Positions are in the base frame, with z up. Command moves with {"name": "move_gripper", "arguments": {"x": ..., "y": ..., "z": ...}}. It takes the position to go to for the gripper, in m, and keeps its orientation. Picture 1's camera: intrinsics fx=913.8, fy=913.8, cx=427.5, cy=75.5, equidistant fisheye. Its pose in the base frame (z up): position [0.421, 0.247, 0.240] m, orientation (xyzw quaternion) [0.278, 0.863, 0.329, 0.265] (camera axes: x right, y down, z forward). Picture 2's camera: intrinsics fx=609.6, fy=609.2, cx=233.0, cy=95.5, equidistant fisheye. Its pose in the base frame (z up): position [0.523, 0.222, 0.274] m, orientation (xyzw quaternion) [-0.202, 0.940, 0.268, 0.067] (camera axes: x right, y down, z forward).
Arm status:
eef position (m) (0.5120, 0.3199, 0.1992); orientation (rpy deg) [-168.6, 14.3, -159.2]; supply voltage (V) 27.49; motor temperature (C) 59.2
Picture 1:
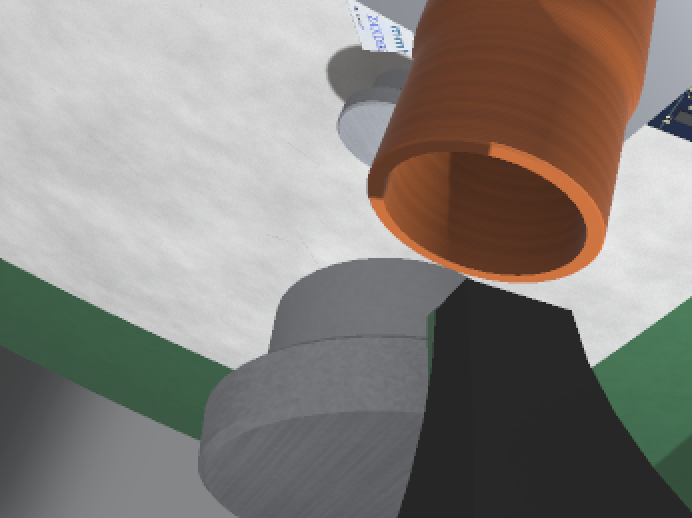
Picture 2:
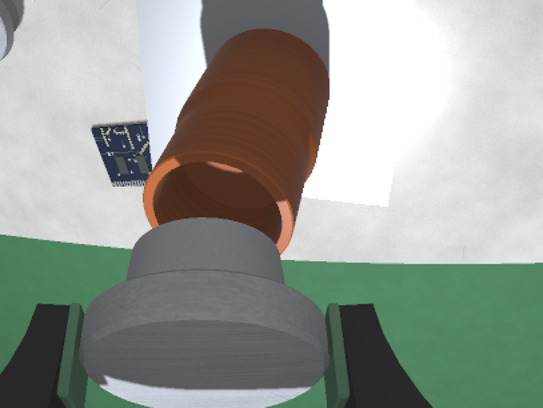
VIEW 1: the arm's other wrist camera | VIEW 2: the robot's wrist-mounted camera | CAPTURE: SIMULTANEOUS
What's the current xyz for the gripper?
(0.5120, 0.3199, 0.1992)

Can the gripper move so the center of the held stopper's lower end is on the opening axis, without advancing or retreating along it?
{"name": "move_gripper", "arguments": {"x": 0.5130, "y": 0.3320, "z": 0.1992}}
